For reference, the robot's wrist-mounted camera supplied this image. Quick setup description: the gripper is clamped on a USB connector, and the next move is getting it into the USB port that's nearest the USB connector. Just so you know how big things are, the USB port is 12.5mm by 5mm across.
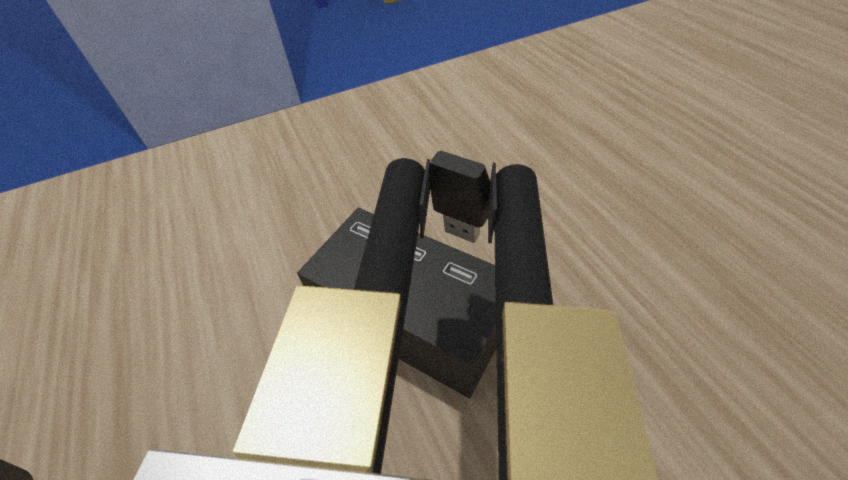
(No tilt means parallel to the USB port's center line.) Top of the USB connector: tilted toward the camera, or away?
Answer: Toward
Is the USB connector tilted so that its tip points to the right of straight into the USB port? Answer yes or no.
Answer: yes
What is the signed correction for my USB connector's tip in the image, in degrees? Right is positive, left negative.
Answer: -3.1°
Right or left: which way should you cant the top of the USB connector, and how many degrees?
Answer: Right, 3.1 degrees
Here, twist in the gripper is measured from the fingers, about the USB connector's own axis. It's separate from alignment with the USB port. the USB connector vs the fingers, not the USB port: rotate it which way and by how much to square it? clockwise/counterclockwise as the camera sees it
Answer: counterclockwise, 24.4°
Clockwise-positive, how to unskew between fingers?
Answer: -24.4°
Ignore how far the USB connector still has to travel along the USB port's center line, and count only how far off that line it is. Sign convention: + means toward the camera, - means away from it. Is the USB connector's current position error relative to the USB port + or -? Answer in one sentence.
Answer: The error is +.
